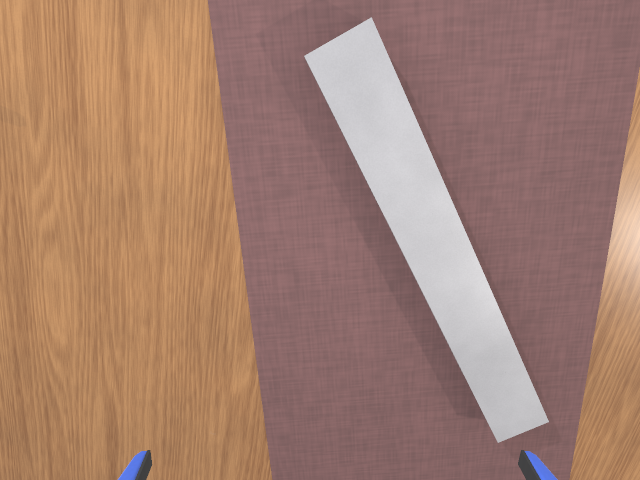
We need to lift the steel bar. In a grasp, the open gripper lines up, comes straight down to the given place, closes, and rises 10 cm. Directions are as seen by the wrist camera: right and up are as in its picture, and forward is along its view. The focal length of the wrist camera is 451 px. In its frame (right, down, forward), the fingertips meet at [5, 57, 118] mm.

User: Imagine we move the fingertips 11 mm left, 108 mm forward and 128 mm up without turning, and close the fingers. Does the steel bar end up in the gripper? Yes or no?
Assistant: No
